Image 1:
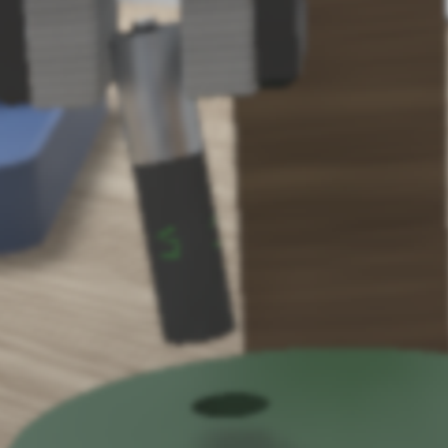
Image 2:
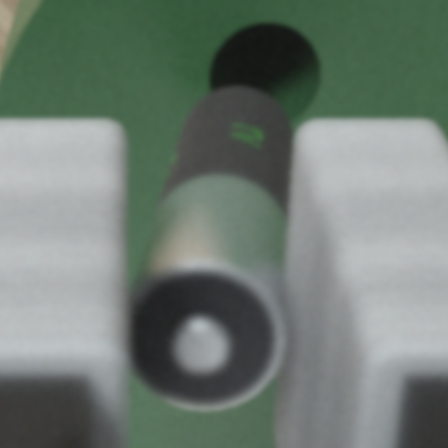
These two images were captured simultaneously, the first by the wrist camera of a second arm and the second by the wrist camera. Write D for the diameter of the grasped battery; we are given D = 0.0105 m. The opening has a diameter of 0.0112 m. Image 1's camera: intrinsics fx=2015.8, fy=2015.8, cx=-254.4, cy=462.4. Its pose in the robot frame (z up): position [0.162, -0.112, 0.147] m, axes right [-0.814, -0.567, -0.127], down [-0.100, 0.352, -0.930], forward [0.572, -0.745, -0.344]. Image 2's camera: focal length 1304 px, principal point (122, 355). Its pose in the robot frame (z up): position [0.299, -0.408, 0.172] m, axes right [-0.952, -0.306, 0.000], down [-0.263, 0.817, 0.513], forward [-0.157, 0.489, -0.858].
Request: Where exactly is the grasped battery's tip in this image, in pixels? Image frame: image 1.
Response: (200, 336)
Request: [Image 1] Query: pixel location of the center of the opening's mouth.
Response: (230, 405)
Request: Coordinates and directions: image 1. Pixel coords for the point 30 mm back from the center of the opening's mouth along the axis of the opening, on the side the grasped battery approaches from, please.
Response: (220, 202)
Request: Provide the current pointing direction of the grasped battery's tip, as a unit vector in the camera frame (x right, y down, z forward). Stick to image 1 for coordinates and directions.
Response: [0.22, 0.95, 0.23]
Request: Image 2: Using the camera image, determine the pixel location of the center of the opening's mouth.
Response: (264, 77)
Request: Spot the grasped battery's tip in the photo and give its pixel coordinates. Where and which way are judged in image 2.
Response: (237, 140)
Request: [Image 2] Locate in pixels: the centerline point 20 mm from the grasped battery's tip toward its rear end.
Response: (224, 212)
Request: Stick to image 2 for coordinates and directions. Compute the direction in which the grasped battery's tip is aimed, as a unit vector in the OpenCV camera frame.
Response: [0.13, -0.44, 0.89]
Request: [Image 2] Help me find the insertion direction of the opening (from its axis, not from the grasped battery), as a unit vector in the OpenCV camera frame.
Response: [0.00, -0.51, 0.86]
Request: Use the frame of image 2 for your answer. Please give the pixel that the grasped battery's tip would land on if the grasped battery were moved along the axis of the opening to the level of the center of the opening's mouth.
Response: (228, 99)
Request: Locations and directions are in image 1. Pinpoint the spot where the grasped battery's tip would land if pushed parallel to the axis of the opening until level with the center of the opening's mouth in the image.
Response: (204, 411)
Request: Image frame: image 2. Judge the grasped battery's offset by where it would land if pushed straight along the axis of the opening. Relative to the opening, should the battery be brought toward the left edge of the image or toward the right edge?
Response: It should be brought toward the right edge.
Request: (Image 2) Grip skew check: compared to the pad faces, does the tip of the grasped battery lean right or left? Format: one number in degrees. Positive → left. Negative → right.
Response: -7
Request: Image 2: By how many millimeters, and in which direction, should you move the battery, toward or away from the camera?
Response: 1 mm toward the camera
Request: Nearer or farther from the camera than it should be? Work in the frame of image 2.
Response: farther
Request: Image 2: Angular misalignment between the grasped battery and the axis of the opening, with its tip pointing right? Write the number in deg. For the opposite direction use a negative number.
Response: 6
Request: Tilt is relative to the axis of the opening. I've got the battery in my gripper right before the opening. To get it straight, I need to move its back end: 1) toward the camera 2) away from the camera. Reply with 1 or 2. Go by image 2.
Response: 2
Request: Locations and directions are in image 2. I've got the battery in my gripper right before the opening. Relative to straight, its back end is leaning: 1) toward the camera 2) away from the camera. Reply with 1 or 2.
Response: 1
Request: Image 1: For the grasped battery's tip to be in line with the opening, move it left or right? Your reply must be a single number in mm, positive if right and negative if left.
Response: 4
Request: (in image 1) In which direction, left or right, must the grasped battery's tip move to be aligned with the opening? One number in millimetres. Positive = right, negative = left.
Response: 4
